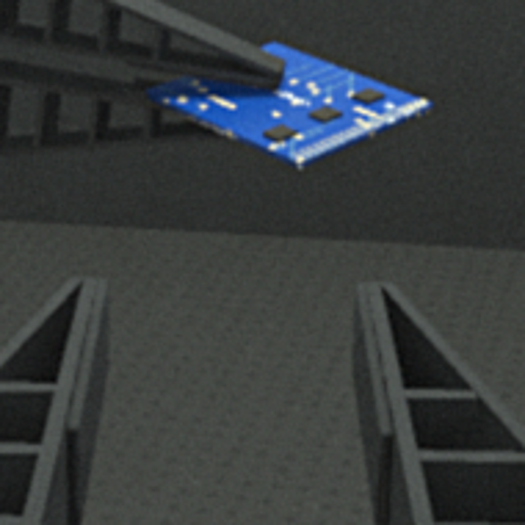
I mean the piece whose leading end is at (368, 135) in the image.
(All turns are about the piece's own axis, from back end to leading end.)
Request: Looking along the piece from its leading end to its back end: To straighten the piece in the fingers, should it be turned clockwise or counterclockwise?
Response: Clockwise
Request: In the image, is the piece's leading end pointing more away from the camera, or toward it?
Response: Toward
